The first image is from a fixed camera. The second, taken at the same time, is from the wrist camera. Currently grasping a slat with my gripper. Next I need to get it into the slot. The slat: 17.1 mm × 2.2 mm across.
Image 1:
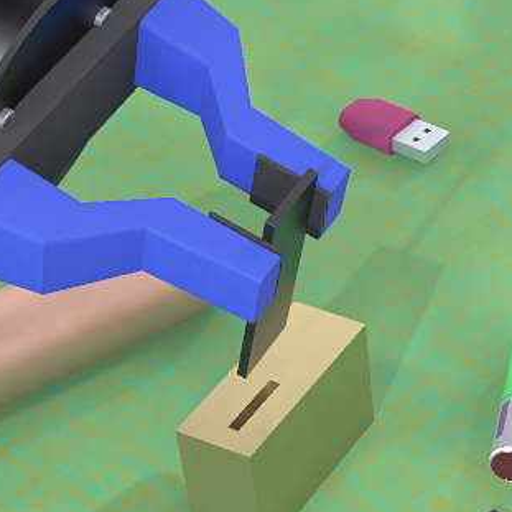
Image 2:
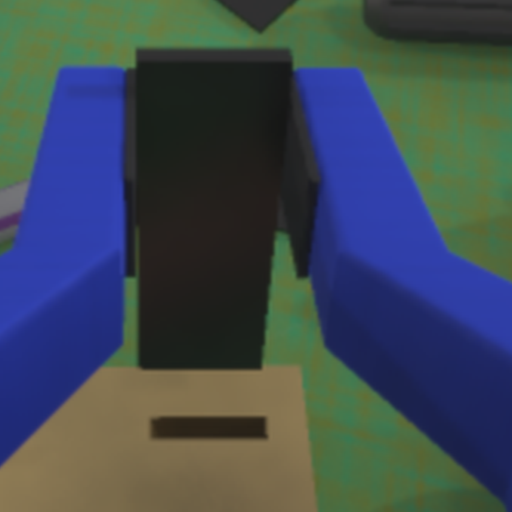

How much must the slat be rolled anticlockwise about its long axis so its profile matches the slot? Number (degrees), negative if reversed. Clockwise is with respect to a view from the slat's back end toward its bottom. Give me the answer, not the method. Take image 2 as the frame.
-2
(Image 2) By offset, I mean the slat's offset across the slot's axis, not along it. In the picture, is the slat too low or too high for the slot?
It's too high in the picture.
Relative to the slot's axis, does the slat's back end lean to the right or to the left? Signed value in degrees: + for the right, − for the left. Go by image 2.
7
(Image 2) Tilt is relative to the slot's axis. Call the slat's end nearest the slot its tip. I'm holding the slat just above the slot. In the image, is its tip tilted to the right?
No
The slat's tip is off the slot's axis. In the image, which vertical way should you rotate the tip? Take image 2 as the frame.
Up
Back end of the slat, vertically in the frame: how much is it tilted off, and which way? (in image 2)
18°, up
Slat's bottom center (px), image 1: [261, 350]
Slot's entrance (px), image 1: [254, 405]
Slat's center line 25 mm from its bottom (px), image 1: [274, 283]
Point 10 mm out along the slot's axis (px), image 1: [249, 372]
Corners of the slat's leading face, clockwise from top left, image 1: [277, 322], [285, 326], [245, 379], [236, 374]
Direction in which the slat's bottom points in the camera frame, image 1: [-0.23, 0.52, 0.82]
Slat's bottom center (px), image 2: [199, 362]
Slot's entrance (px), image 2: [207, 428]
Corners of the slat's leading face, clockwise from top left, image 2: [137, 354], [259, 355], [261, 371], [137, 370]
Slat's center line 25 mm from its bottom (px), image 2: [205, 238]
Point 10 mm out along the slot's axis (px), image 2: [203, 412]
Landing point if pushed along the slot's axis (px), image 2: [206, 395]
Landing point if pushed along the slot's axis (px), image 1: [269, 410]
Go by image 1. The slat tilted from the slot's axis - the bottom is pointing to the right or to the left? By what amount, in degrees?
11° left
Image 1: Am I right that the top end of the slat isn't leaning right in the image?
No
